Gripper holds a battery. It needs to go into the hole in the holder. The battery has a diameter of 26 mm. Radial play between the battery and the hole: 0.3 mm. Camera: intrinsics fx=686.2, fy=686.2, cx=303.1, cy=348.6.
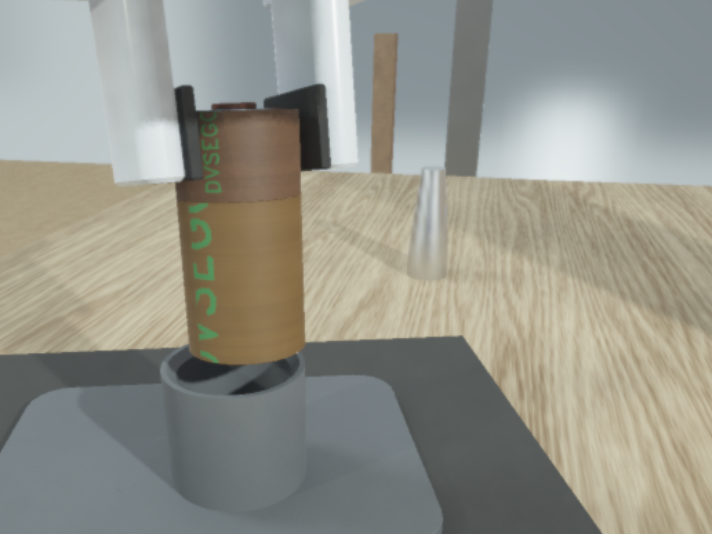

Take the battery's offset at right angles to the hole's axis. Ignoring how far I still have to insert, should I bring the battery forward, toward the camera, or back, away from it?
I should bring it back.
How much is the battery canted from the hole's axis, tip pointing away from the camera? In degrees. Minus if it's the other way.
-6
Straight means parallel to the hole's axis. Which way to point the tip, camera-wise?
Away from the camera.
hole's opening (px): [233, 363]
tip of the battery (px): [247, 346]
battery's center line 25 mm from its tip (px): [241, 234]
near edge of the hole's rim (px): [234, 390]
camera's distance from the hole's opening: 15.9 cm
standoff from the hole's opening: 5 mm
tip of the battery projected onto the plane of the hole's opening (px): [248, 367]
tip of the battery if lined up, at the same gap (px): [231, 342]
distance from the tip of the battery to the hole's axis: 4 mm
